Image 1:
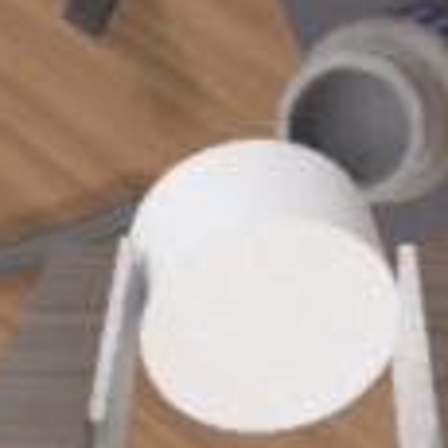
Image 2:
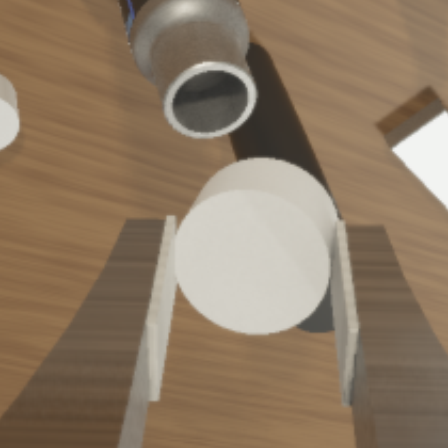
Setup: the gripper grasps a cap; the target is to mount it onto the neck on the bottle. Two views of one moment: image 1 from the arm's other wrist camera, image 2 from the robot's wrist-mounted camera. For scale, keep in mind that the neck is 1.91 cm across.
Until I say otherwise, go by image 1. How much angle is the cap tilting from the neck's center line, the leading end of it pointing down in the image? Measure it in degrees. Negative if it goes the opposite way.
-22
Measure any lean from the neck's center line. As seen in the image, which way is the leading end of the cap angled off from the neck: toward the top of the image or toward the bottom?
top
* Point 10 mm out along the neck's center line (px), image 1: (330, 140)
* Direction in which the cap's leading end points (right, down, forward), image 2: [0.17, -0.40, 0.90]
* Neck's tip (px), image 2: (210, 102)
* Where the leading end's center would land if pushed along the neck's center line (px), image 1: (341, 180)
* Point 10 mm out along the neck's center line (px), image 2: (221, 134)
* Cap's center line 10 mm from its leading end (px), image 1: (265, 302)
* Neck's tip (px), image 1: (348, 130)
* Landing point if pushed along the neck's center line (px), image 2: (213, 76)
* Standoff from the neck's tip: 42 mm
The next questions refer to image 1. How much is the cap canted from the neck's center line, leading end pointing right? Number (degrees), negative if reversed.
-22
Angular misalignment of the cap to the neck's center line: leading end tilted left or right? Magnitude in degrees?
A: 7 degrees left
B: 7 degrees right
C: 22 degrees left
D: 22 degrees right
C
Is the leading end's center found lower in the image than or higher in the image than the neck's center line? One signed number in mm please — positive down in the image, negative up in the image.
6
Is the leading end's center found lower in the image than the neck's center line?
Yes
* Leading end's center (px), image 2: (265, 226)
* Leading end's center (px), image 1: (250, 244)
